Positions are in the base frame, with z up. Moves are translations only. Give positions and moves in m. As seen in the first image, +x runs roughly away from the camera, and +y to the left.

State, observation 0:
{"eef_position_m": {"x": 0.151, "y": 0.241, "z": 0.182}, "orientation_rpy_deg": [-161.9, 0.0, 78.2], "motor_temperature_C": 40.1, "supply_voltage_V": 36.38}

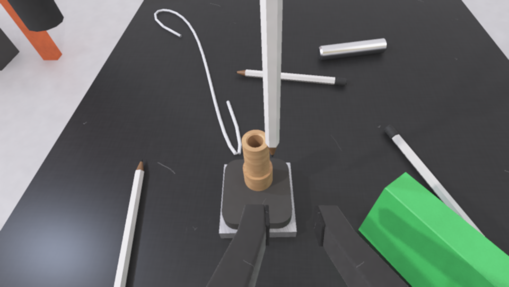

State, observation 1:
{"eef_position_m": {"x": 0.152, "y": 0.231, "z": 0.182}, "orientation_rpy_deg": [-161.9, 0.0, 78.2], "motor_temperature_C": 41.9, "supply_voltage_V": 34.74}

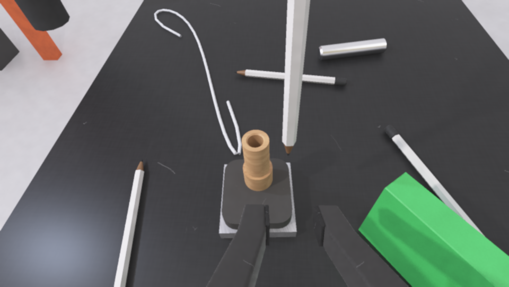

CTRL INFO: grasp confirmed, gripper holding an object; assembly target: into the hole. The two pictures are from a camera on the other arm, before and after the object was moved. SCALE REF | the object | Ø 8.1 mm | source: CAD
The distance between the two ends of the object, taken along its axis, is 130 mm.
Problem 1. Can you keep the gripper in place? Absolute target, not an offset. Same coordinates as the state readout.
{"x": 0.152, "y": 0.231, "z": 0.182}
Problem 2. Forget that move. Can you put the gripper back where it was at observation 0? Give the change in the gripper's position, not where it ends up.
{"x": -0.001, "y": 0.010, "z": 0.000}
